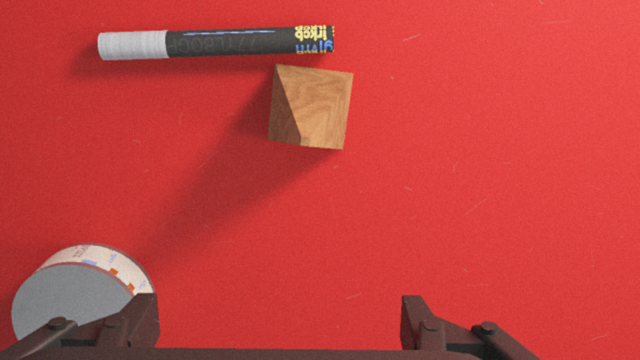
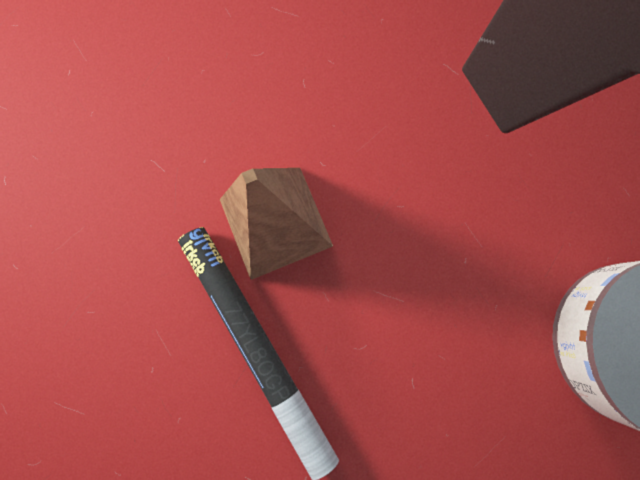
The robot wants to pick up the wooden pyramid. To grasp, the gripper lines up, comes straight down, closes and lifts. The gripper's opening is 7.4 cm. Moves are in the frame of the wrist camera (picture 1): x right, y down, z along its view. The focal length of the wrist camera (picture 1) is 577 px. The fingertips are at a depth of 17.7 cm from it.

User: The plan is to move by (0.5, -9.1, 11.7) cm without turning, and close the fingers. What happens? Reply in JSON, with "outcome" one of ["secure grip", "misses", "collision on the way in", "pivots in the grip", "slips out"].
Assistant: {"outcome": "misses"}

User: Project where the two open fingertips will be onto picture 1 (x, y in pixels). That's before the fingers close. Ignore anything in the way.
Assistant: (233, 82) and (378, 83)
